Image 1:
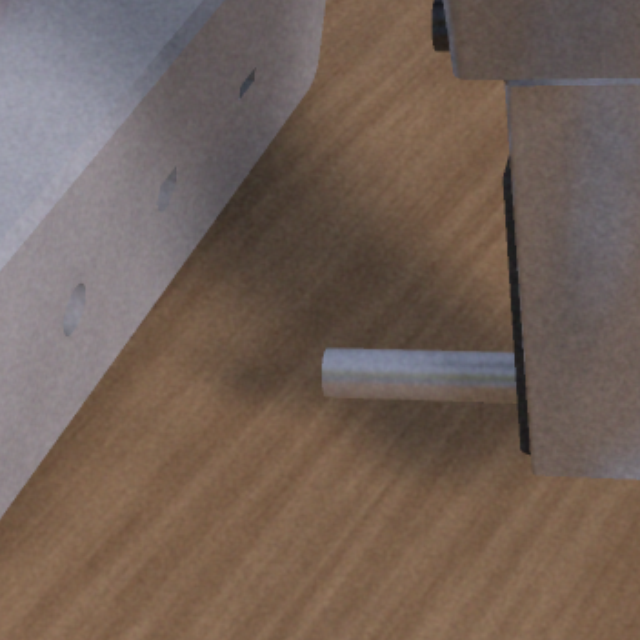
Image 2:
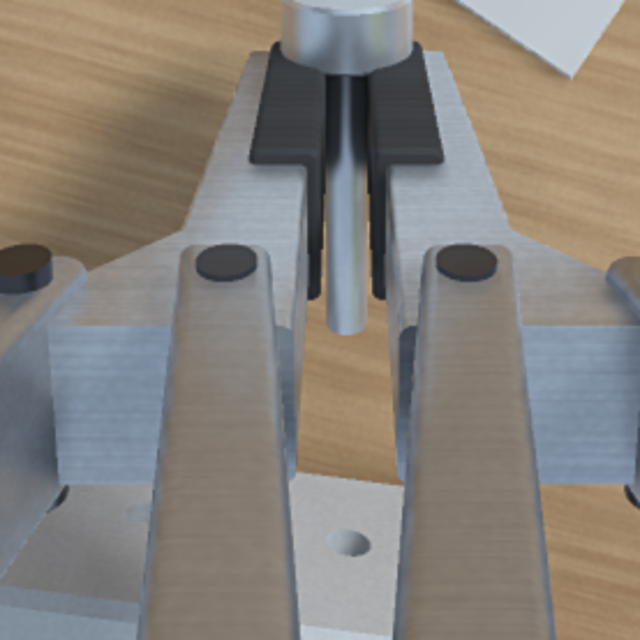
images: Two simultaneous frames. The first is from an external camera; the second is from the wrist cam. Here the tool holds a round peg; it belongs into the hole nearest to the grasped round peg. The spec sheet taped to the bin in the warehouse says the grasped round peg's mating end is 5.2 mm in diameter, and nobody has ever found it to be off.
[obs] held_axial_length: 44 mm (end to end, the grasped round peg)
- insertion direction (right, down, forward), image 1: [-0.92, -0.29, 0.28]
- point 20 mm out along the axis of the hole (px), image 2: [371, 388]
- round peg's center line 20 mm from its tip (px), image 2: [346, 179]
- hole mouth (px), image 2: [348, 542]

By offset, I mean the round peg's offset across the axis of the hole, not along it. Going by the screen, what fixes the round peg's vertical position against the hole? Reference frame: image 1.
Bring it lower

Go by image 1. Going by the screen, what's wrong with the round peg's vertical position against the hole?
It's high
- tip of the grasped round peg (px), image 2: [346, 322]

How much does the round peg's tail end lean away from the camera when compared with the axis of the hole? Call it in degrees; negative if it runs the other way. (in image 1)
-1
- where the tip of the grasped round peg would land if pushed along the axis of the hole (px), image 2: [316, 530]
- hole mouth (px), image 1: [74, 309]

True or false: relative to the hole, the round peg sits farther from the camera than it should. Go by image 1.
True

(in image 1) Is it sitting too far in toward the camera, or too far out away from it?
Too far out away from it

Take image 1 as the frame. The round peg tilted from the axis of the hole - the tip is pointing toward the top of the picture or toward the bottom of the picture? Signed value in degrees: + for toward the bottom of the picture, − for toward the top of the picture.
15

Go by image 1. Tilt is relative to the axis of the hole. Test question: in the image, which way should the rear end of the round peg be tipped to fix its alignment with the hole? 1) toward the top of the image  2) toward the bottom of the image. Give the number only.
2
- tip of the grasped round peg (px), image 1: [327, 372]
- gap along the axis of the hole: 27.2 mm
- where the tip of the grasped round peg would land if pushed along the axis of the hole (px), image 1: [89, 301]
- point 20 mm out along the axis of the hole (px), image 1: [250, 362]

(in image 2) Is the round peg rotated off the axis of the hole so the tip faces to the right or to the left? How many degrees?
7° right

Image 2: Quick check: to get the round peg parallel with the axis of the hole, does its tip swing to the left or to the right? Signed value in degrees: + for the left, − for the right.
7
